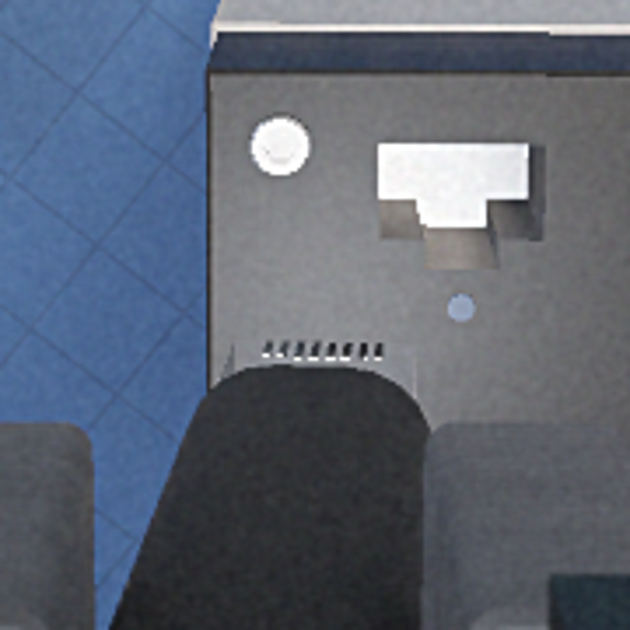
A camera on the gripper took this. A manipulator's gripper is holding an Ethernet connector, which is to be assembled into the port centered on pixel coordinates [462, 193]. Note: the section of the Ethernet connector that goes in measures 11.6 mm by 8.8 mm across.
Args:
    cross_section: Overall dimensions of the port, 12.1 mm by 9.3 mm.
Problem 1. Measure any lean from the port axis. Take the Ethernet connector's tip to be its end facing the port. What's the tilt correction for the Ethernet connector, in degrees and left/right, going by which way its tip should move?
3° left
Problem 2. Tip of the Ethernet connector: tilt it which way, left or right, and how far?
3° to the left
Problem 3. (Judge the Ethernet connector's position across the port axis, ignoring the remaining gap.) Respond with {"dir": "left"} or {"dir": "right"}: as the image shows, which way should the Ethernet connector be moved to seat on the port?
{"dir": "right"}
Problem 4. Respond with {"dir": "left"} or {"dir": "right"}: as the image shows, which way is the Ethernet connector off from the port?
{"dir": "left"}
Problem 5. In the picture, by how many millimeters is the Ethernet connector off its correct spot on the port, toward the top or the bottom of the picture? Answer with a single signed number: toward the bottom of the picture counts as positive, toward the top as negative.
+8 mm
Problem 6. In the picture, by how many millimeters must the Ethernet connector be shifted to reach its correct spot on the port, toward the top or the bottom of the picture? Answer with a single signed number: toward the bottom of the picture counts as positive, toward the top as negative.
-8 mm
